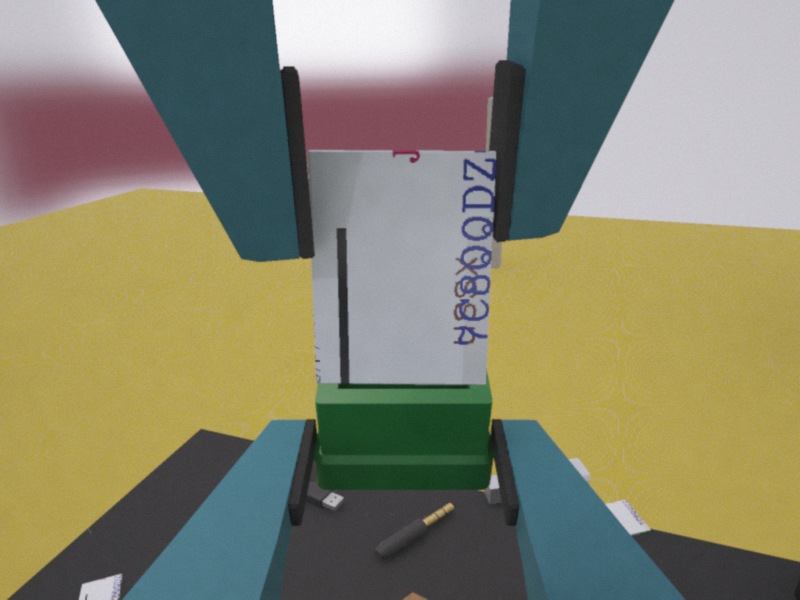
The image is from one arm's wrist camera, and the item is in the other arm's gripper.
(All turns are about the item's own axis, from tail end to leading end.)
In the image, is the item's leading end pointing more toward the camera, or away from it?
Away
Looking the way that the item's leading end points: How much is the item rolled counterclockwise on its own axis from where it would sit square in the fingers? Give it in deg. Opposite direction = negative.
-12
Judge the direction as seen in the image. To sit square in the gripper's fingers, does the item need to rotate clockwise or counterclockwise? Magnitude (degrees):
12 degrees counterclockwise
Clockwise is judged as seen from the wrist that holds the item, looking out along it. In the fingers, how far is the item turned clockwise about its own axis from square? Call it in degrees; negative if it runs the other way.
12
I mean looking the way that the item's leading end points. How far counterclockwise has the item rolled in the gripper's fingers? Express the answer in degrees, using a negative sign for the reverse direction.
-12
